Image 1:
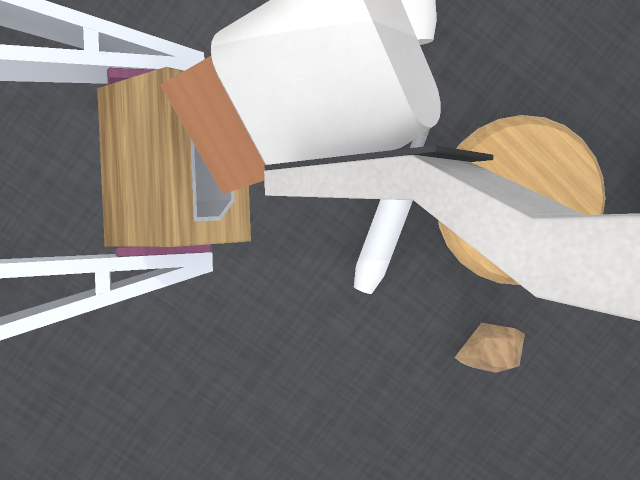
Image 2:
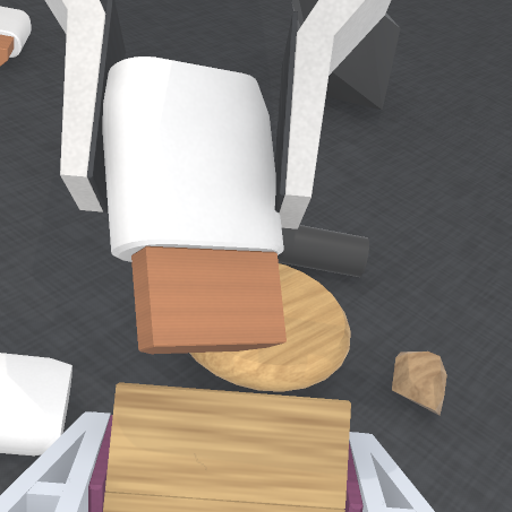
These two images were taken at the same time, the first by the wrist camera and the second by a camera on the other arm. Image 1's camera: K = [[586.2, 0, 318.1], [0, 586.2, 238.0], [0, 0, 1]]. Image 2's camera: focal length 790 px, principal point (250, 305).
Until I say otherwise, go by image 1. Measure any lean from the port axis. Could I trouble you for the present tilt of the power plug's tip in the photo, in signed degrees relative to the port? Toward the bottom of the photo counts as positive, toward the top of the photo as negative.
+10°
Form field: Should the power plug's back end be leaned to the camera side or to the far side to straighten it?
The back end should be leaned 3° to the camera side.
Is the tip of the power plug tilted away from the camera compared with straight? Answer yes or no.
no
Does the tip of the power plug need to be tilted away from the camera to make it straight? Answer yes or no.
yes
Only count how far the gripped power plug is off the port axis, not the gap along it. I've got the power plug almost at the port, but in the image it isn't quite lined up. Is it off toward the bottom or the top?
top
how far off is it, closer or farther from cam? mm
closer, 6.2 mm
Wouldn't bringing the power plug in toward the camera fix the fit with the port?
No
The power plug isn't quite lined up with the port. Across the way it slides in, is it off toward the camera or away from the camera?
toward
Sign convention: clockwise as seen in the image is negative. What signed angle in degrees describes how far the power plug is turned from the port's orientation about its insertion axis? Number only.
28
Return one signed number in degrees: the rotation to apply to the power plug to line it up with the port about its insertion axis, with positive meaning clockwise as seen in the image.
28
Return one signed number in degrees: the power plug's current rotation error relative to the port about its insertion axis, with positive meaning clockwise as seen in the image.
-28
